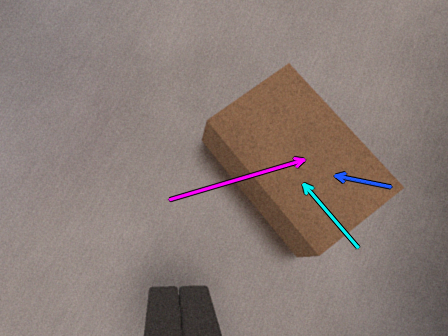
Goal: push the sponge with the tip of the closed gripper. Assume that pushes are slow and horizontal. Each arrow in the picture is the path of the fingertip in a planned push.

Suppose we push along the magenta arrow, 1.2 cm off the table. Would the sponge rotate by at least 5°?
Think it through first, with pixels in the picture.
The push goes from [170, 199] to [303, 160].
In the picture, it goes mostly right.
The center of mass is at [293, 161].
The push's line passes through the center of mass.
Pushing right, through the center of mass, slides it with almost no turn.
Answer: No.
